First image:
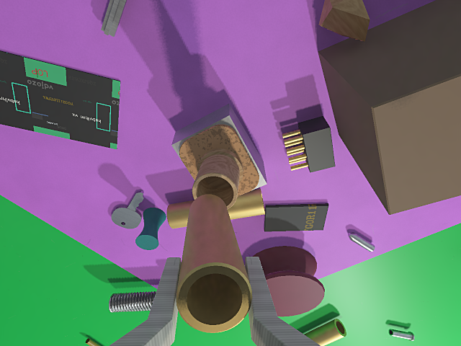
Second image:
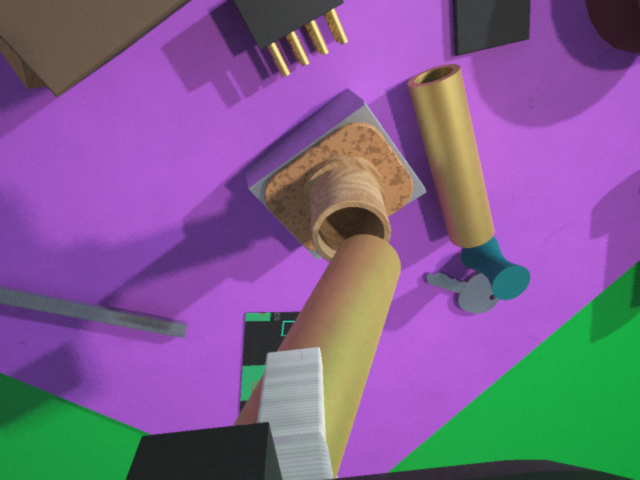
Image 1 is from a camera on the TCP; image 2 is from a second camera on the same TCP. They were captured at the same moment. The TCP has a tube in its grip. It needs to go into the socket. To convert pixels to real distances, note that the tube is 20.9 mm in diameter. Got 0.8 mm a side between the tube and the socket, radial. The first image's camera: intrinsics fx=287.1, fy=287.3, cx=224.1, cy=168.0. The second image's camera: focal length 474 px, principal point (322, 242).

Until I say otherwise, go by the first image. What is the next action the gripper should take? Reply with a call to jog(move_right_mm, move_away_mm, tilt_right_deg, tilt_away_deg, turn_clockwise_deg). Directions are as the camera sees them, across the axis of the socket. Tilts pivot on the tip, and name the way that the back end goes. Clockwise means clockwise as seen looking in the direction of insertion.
jog(0.6, -3.7, -6, 20, 0)
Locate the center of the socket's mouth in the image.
(214, 193)
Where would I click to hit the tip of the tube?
(208, 212)
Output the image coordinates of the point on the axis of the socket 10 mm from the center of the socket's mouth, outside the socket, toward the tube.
(212, 202)
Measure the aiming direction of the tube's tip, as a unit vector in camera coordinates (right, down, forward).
[-0.08, -0.14, 0.99]
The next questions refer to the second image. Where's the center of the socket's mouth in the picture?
(351, 235)
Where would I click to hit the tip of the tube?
(367, 264)
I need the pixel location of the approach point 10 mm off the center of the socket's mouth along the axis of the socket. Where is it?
(354, 253)
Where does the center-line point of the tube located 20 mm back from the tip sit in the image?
(351, 299)
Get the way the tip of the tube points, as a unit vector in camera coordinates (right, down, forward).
[0.29, -0.43, 0.85]
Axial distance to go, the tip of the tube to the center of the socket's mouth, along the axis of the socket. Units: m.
0.0149 m
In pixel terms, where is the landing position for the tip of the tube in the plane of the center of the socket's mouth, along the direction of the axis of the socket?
(362, 237)
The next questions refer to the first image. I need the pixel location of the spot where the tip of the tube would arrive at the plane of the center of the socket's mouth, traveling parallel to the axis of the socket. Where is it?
(212, 198)
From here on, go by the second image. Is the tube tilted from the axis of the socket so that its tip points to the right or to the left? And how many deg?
17.6° right
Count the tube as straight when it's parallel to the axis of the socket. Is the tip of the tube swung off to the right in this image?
Yes.
